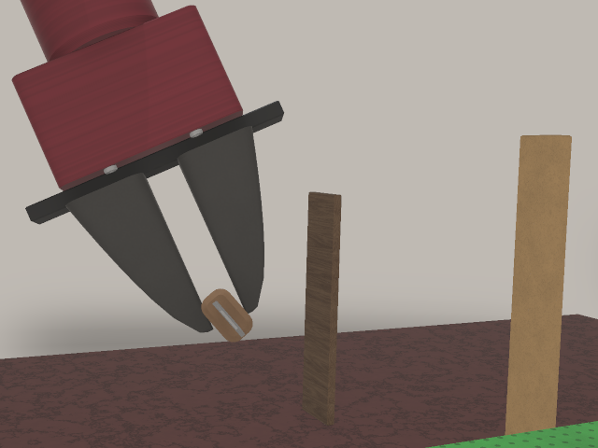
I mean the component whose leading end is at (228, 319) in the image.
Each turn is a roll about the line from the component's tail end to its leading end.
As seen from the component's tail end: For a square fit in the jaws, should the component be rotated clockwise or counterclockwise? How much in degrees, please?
17° counterclockwise

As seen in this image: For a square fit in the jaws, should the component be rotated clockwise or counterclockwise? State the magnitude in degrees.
17° clockwise

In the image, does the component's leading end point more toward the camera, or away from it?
toward
